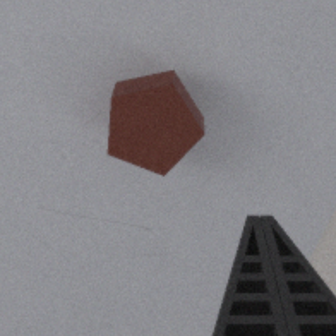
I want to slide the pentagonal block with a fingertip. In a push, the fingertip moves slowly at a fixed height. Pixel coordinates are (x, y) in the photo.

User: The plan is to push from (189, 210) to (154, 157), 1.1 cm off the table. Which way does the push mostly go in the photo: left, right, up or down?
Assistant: up

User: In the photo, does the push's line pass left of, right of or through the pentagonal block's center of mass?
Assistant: Left of it

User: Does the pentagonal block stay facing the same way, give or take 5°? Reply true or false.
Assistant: false
